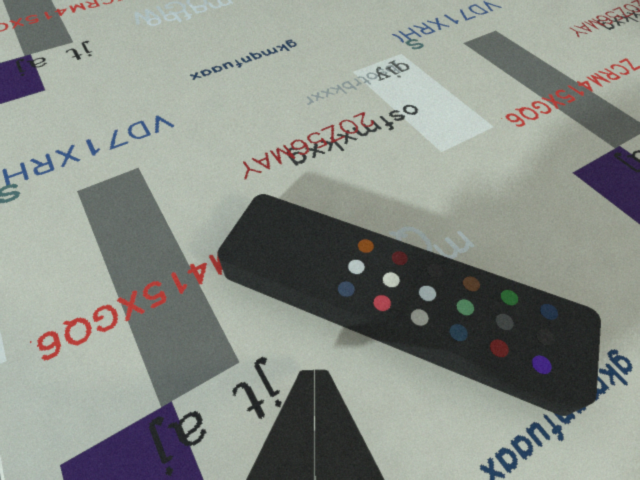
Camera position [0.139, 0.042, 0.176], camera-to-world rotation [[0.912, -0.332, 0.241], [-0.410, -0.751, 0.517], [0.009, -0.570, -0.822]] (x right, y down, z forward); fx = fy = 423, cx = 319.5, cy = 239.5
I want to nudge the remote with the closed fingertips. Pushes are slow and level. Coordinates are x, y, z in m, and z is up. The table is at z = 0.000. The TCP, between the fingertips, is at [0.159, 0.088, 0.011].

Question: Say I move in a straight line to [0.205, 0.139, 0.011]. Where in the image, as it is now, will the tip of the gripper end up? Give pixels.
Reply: [357, 237]

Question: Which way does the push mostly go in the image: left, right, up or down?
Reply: up

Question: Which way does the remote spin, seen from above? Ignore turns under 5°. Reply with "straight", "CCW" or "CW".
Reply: CW

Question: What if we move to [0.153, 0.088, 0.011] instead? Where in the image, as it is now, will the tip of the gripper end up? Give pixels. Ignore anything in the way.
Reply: [299, 380]
